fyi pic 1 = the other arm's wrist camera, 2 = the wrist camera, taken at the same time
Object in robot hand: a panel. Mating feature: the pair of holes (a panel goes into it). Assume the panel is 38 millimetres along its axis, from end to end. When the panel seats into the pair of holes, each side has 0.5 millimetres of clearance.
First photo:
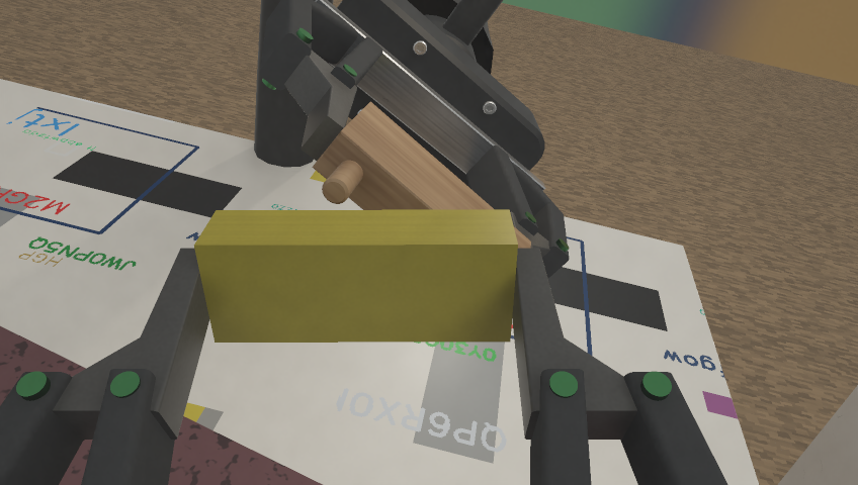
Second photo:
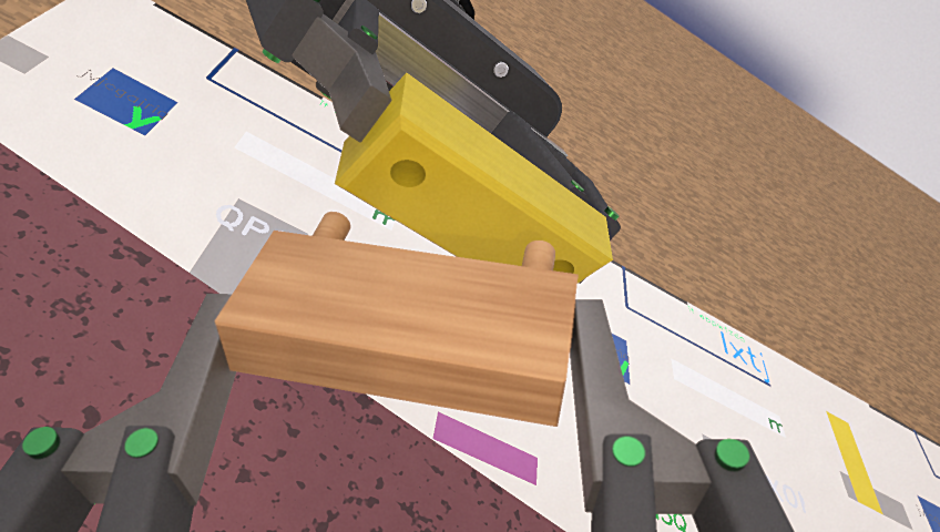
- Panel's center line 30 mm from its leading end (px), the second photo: [399, 340]
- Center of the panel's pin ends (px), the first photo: [408, 253]
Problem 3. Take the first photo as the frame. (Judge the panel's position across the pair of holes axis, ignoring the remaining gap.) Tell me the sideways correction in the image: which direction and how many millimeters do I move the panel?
Left, 10 mm
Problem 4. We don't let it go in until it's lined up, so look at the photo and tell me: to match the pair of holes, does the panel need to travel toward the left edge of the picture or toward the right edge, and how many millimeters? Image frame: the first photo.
Toward the left edge, 10 mm
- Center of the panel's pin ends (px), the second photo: [437, 235]
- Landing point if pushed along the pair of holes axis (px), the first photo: [407, 266]
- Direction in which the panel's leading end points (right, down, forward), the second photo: [0.19, -0.64, 0.74]
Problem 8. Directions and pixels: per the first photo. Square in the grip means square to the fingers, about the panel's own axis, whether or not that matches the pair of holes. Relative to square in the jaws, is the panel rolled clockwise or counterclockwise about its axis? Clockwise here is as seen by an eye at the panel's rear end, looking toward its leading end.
Clockwise
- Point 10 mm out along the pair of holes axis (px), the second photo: [488, 259]
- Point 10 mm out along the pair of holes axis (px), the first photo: [367, 223]
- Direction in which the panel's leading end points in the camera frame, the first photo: [-0.20, 0.46, -0.86]
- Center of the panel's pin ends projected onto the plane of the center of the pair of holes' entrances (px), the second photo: [438, 217]
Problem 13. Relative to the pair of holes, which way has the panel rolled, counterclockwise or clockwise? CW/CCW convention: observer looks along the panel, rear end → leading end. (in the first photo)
Counterclockwise
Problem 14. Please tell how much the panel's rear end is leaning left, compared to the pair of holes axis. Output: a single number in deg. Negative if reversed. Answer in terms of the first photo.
-12
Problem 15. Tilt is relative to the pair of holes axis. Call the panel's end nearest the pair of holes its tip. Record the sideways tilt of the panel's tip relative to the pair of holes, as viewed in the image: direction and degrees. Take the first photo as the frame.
Left, 12°
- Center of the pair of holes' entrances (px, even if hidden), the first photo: [363, 245]
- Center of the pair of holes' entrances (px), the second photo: [488, 225]
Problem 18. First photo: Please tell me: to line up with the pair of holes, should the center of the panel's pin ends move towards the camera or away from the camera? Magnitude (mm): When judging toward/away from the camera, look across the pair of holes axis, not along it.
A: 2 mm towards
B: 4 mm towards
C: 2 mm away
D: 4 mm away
B
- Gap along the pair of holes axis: 5 mm
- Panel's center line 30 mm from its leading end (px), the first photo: [433, 200]
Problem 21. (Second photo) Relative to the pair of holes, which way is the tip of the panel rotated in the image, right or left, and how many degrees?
Right, 10 degrees
